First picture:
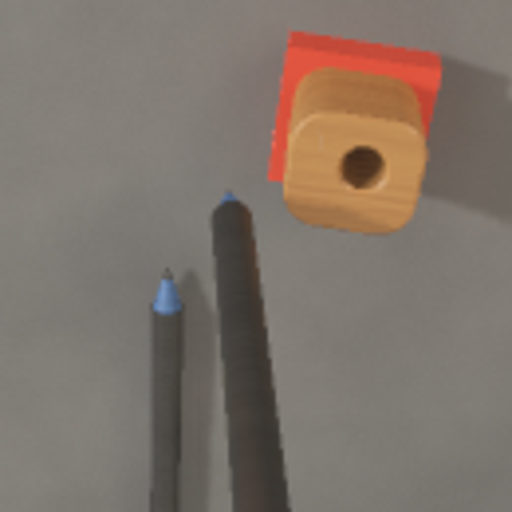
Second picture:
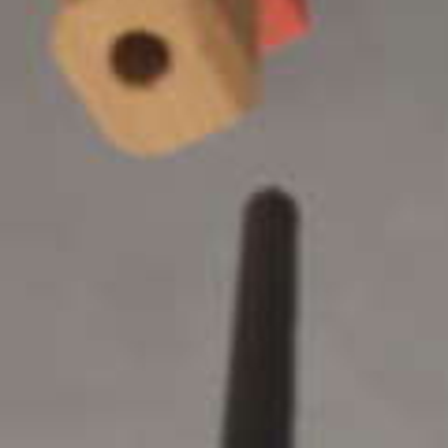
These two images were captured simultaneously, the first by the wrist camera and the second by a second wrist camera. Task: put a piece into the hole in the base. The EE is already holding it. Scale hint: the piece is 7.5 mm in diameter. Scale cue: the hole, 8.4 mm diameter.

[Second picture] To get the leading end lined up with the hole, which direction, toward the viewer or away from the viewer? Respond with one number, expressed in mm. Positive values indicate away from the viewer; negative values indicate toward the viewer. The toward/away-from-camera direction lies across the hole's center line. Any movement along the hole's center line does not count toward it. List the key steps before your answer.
The second picture: leading end at (273, 187), hole at (139, 60)
The first picture: leading end at (228, 192), hole at (363, 170)
Let g be the gap along the axis, d the offset away from the second picture's camera, and s the offset to the right in the second picture
s ≈ 19.7 mm
In the second picture it looks 13.5 mm out along the axis: 0.45 g + 0.89 d - 0.08 s = 13.5
In the first picture it looks 2.2 mm out along the axis: 0.39 g - 0.69 d + 0.61 s = 2.2
Solving: g = 2.5 mm, d = 15.7 mm
=> -15.7

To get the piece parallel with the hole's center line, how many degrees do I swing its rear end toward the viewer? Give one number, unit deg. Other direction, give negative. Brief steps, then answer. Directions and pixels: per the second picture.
If it were straight, the piece would be seen about 31° from end-on
It's seen about 22° from end-on
Its rear end leans 31 - 22 = 9° toward the viewer, so its leading end points away from the viewer
=> -9

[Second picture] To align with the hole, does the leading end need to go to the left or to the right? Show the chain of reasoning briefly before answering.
Leading end at (273, 187), hole at (139, 60)
Gap along the axis ≈ 2.5 mm
Pushed straight in, it lands at (273, 177)
Its miss has a component of 145.8 px to the right
Scale that way ≈ 7.39 px/mm
Offset = 145.8 / 7.39 = 19.7 mm
=> Left
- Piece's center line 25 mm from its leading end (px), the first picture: (236, 264)
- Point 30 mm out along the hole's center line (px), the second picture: (117, 172)
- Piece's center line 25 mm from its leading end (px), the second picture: (268, 262)
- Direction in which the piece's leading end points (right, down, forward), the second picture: [0.05, -0.40, 0.91]
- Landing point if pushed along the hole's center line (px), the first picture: (229, 186)

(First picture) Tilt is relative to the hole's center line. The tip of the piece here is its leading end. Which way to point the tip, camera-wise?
Away from the camera.

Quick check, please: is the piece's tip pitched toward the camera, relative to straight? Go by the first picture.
Yes
